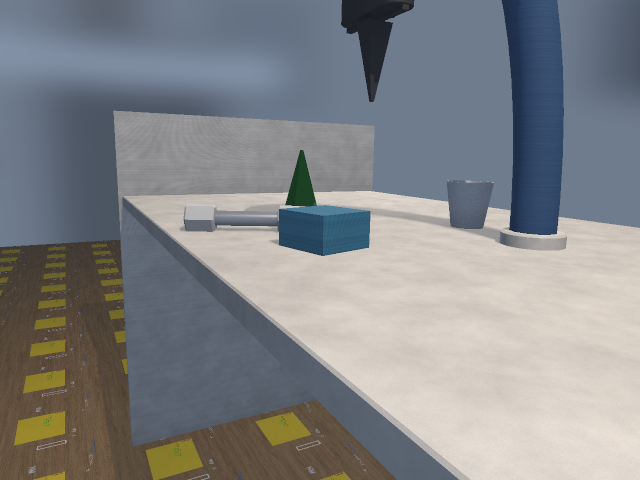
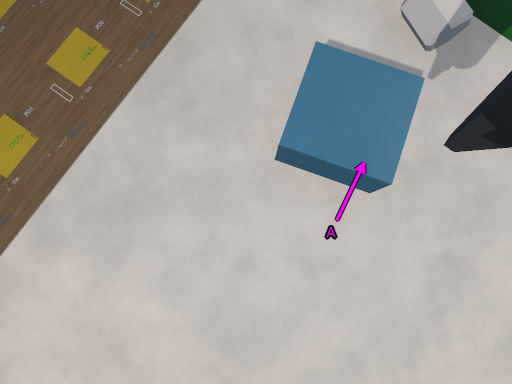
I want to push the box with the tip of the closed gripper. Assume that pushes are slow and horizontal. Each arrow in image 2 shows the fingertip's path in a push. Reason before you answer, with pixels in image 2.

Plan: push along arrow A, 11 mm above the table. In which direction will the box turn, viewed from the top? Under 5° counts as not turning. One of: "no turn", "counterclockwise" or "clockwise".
Center of mass: (344, 121)
Path: (337, 219) to (363, 163)
Looking along the push, its line passes 31 mm right of the center of mass.
Pushing on the right turns it counterclockwise.
Answer: counterclockwise
